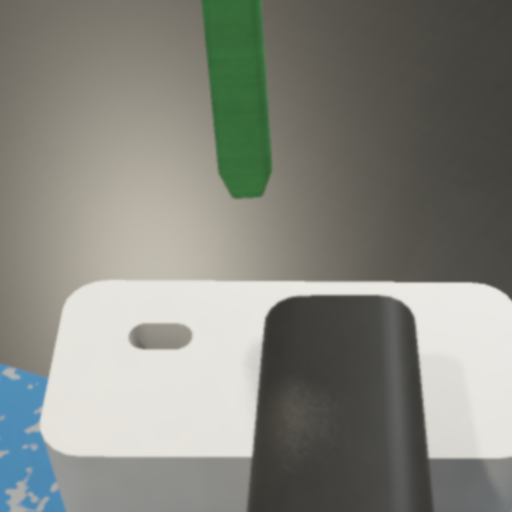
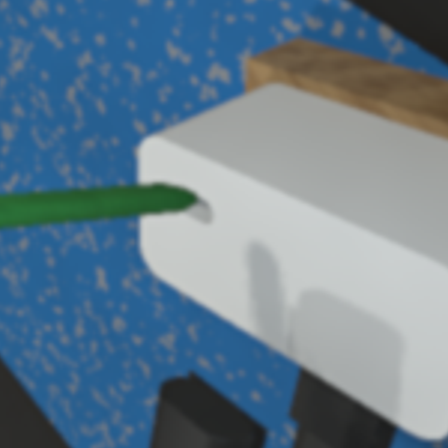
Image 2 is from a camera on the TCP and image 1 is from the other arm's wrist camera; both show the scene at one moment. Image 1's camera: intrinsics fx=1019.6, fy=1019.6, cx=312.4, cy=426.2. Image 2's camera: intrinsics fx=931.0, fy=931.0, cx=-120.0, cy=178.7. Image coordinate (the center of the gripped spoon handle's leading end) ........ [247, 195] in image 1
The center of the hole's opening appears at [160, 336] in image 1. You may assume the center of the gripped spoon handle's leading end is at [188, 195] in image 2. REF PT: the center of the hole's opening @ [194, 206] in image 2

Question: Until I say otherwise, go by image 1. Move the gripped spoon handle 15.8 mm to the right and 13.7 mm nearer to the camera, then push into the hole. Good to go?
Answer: Not yet. That move goes the wrong way. Tilt the gripped spoon handle's back end 18° nearer to the camera, pivoting on its leading end. Roll it 4° clockwise, as seen from its back end. Shift the gripped spoon handle 15.8 mm to the left and 13.7 mm nearer to the camera. Then push it straight in.
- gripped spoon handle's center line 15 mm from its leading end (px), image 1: [239, 100]
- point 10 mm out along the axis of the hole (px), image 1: [154, 291]
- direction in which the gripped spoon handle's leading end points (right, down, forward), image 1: [0.04, 0.83, 0.56]
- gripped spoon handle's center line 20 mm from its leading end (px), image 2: [102, 202]
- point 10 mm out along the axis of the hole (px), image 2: [158, 224]
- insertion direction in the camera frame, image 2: [0.86, -0.35, 0.36]
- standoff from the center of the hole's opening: 16.0 mm
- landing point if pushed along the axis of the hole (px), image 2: [250, 165]
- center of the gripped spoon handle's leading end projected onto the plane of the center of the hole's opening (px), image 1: [250, 270]
